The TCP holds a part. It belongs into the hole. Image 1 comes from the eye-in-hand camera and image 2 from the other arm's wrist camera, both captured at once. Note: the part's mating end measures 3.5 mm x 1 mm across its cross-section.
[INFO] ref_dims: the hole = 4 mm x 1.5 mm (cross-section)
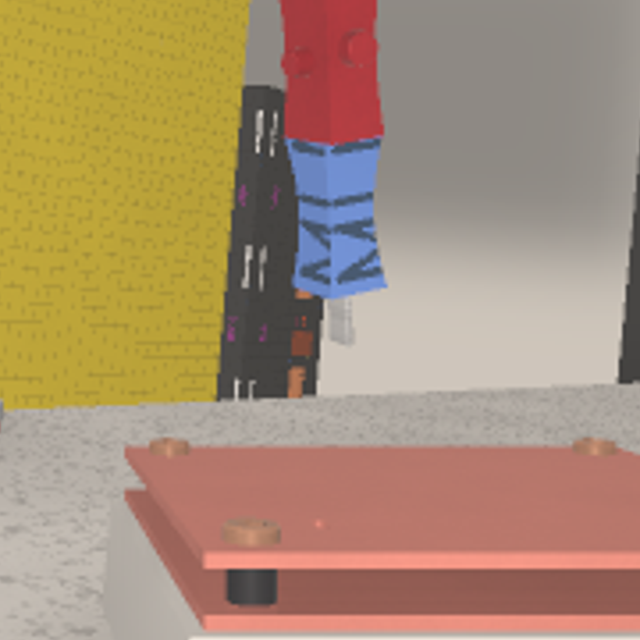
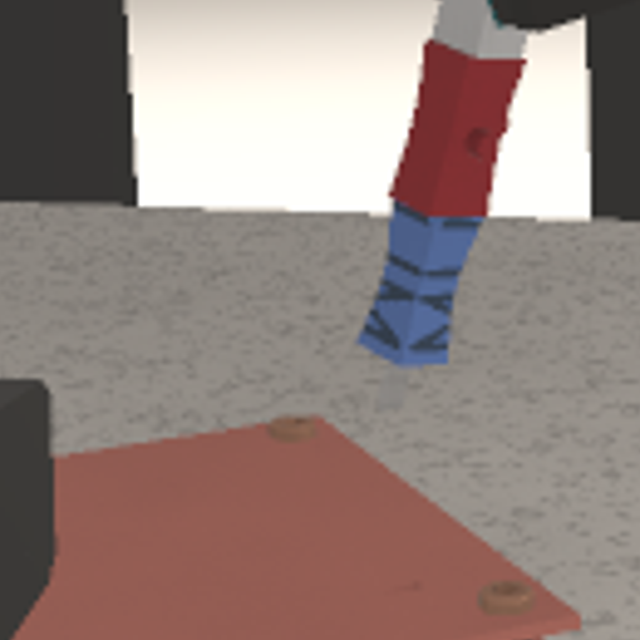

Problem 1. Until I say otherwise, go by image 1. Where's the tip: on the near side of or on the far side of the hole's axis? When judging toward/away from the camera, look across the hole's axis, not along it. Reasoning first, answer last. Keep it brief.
Image 1: tip at x=341, y=342, hole at x=321, y=524
Image 2: tip at x=388, y=407, hole at x=403, y=588
Let g be the gap along the axis, d the offset away from image 1's camera, and s the offset to the right in image 1
s ≈ 1.9 mm
In image 1 it looks 18.7 mm out along the axis: 0.98 g + 0.2 d = 18.7
In image 2 it looks -1.3 mm across the axis (right is positive): -0.99 d - 0.15 s = -1.3
Solving: g = 18.9 mm, d = 1.0 mm
Final answer: far side
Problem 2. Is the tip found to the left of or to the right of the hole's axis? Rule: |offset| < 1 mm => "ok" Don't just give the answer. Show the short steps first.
Tip at x=341, y=342, hole at x=321, y=524
Gap along the axis ≈ 18.9 mm
Pushed straight in, it lands at x=339, y=523
Its miss has a component of 18.4 px right
Scale that way ≈ 9.94 px/mm
Offset = 18.4 / 9.94 = 1.9 mm
Final answer: right
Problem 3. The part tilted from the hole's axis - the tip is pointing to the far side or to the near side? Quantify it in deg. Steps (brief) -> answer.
If it were straight, the part would be seen about 86° from end-on
It's seen about 72° from end-on
Its back end leans 86 - 72 = 14° to the near side, so its tip points to the far side
Final answer: far side, 14°
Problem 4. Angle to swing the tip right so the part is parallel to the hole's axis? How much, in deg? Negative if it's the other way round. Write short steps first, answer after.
Tip at x=341, y=342
30 mm back along its center line: x=329, y=52
If it were straight, that would be at x=344, y=52
The difference has a component of 14.5 px left
At about 10.27 px/mm, that's 14.5 / 10.27 = 1.4 mm
Its back end leans asin(1.4 / 30) = 3° that way, so its tip points right
Final answer: -3
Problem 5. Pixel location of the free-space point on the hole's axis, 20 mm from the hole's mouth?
x=322, y=332
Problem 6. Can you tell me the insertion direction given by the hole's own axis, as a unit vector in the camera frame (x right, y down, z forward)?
[0.00, 1.00, 0.04]
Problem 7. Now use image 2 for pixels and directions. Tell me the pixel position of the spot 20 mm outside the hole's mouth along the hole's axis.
x=401, y=402
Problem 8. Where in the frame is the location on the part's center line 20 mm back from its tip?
x=434, y=221
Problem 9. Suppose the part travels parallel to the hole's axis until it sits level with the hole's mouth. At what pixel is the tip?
x=390, y=582
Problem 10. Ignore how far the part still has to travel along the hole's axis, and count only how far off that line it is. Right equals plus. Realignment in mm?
1.3 mm
